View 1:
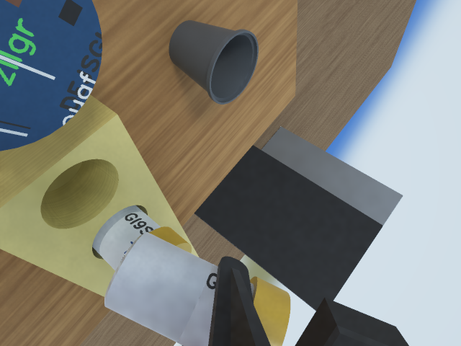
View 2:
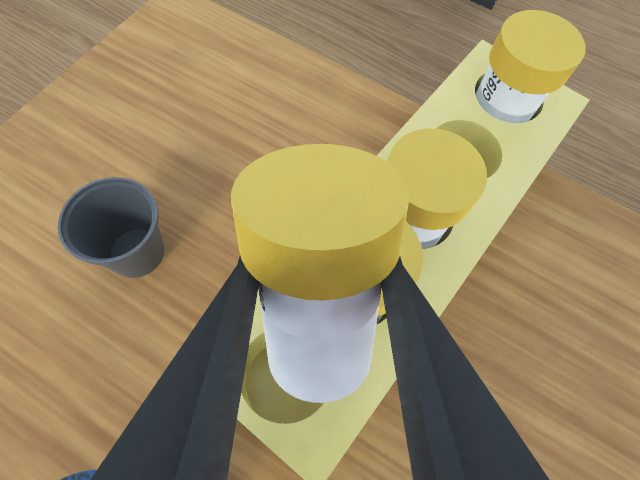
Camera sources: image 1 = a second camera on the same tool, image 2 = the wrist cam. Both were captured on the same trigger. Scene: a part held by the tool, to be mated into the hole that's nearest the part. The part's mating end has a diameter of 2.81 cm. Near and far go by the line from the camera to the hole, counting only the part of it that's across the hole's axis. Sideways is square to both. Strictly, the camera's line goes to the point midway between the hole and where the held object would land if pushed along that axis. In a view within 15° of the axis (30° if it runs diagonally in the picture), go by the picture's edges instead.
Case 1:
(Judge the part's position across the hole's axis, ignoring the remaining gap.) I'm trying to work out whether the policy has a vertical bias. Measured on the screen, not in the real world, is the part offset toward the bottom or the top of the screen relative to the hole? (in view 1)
Bottom

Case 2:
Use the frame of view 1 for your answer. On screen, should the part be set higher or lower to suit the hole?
higher

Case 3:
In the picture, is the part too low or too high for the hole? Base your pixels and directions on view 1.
It's too low in the picture.

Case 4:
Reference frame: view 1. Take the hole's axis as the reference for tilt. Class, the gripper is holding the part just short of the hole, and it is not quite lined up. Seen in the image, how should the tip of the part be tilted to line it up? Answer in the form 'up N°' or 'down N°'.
up 16.7°

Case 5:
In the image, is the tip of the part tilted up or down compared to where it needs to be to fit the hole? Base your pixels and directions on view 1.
down

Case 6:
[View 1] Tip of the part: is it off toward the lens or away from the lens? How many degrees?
Toward the lens, 16.8°

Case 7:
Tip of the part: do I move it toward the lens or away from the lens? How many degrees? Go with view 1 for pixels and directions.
Away from the lens, 16.8°

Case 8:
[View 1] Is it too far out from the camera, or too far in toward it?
Too far out from the camera, 6.3 mm.

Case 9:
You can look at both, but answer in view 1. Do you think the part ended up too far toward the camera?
No

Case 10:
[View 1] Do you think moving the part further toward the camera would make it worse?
No
